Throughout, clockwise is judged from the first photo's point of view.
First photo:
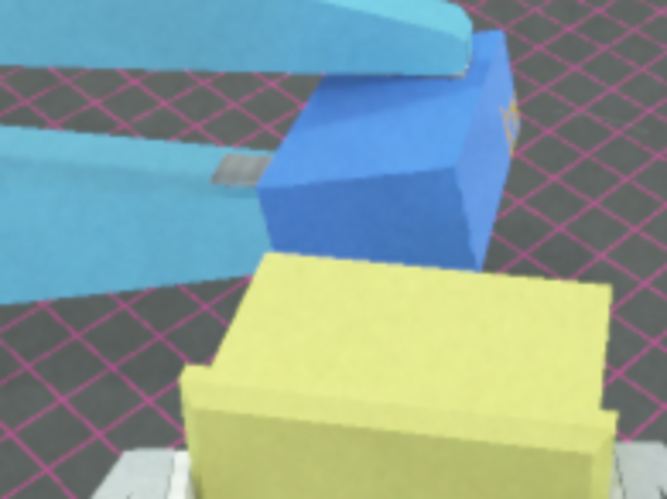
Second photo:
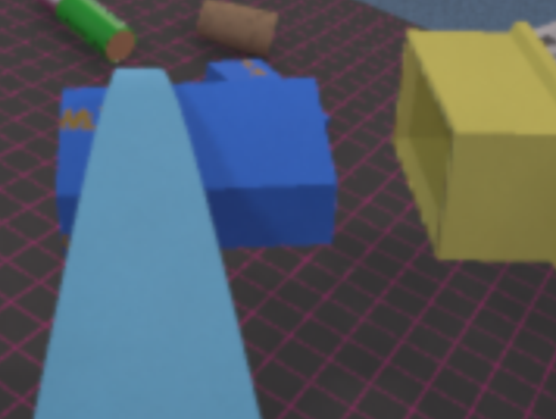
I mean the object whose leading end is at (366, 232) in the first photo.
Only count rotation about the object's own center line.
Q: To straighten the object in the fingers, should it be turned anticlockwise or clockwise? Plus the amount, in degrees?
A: clockwise, 11°
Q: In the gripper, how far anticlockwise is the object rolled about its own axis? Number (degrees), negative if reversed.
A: 11
